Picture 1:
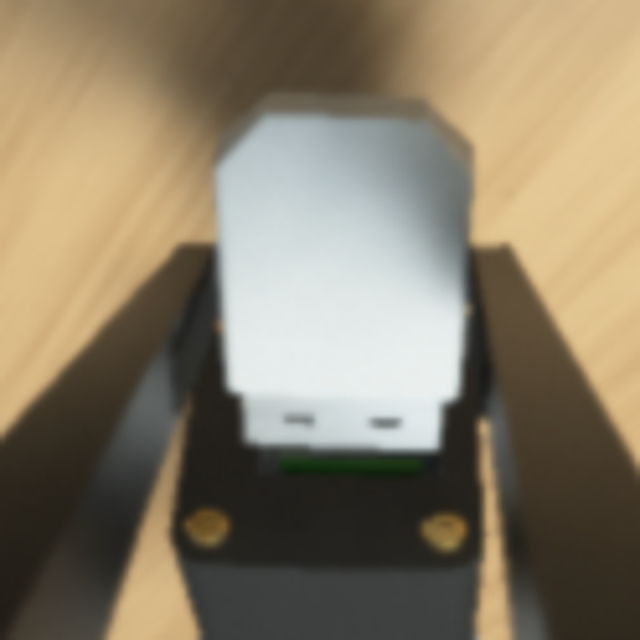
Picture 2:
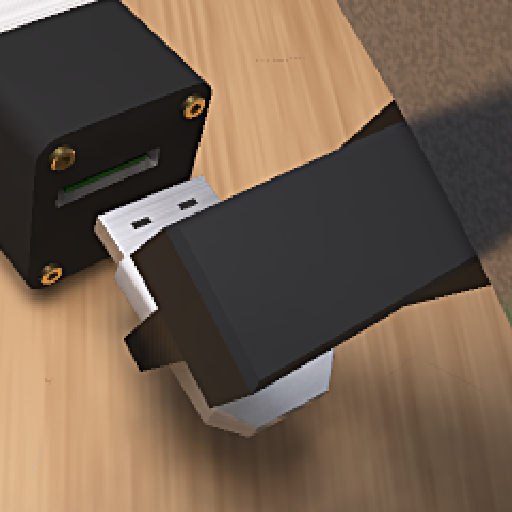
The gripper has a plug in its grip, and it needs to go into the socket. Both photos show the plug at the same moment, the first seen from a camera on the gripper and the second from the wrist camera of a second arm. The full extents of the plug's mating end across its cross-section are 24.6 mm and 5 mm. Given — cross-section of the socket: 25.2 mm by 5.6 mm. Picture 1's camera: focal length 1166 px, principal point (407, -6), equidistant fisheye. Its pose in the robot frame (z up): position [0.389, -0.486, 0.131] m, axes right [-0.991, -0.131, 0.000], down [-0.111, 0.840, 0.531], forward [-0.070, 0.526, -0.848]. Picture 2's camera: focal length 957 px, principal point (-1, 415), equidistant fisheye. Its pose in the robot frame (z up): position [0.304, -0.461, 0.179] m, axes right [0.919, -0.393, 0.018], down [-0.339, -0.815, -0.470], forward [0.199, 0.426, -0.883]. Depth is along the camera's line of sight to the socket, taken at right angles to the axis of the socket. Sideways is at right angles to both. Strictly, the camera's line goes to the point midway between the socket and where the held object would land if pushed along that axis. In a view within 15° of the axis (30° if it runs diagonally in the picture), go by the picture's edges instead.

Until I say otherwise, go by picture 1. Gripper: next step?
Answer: Tilt the plug's rear end 3° left and 8° to the near side, pivoting on its tip. Move the plug 0.8 mm right and 4.3 mm to the far side. Then guide it straight in.
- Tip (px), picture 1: (342, 434)
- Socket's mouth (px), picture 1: (350, 459)
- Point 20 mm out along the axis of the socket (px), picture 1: (344, 370)
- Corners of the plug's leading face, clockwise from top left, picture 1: (249, 416), (437, 423), (438, 450), (245, 443)
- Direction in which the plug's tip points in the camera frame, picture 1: [-0.04, 0.91, 0.41]
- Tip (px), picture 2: (148, 201)
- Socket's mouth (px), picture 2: (109, 176)
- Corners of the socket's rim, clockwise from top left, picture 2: (58, 189), (160, 146), (156, 164), (56, 207)
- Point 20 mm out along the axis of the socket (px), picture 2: (167, 243)
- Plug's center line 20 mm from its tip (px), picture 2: (204, 283)
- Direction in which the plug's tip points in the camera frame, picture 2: [-0.47, -0.84, 0.28]
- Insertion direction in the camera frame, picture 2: [-0.51, -0.76, 0.40]
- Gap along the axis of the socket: 12.1 mm
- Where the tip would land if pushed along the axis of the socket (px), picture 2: (113, 161)
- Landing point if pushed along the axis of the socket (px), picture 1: (346, 485)
